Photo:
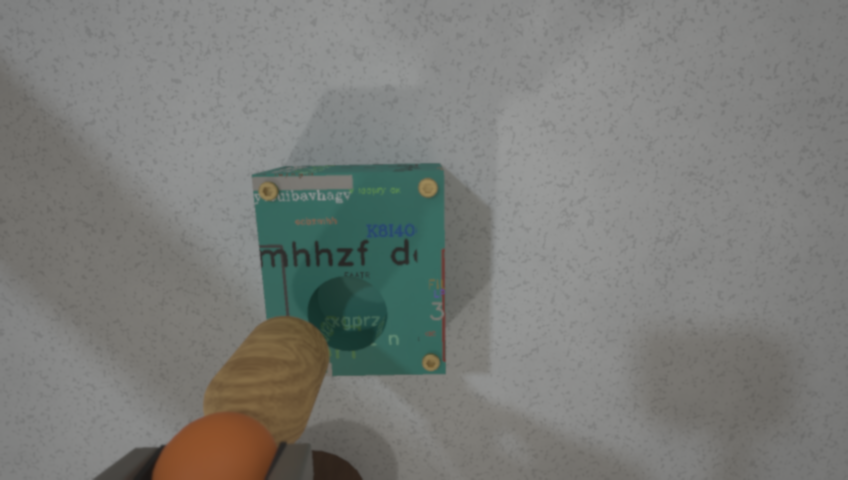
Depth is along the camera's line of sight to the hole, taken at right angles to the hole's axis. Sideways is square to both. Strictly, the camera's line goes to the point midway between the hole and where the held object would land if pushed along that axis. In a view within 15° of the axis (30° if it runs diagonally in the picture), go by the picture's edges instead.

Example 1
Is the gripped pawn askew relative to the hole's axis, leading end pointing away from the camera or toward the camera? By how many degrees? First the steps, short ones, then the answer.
If it were straight, the gripped pawn would be seen about 31° from end-on
It's seen about 30° from end-on
Its back end leans 31 - 30 = 1° toward the camera, so its leading end points away from the camera
Final answer: Away, 1 degree
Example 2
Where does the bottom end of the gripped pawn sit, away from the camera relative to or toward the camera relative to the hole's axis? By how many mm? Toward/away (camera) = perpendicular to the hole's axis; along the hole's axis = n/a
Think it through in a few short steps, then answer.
Leading end at [287, 354], hole at [347, 314]
Gap along the axis ≈ 19.2 mm
Pushed straight in, it lands at [302, 329]
Its miss has a component of 32.8 px away from the camera
Scale that way ≈ 2.6 px/mm
Offset = 32.8 / 2.6 = 12.6 mm
Final answer: Away, 12.6 mm
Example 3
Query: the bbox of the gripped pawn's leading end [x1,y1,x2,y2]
[246, 317, 328, 391]
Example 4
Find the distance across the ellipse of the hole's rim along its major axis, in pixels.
81 px
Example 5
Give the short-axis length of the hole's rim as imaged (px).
74 px
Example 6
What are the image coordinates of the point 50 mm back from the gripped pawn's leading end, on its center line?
[225, 463]
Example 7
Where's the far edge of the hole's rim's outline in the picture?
[330, 347]
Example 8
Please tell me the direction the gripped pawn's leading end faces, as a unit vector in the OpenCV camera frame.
[-0.02, -0.21, 0.98]
